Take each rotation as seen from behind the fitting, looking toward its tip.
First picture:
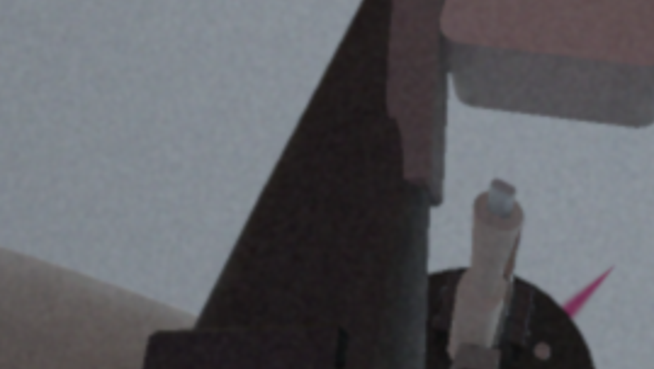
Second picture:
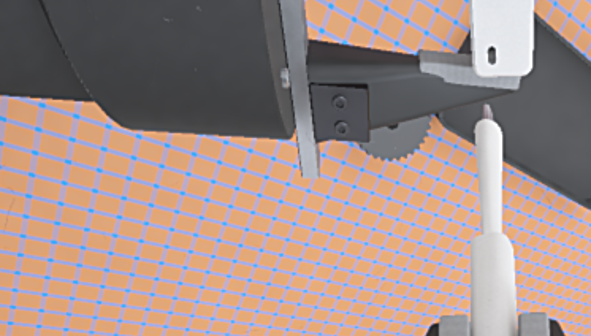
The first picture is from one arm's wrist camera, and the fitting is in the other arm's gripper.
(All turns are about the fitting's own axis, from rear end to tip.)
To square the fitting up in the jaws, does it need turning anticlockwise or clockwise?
Clockwise
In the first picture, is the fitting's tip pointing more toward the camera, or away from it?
Toward
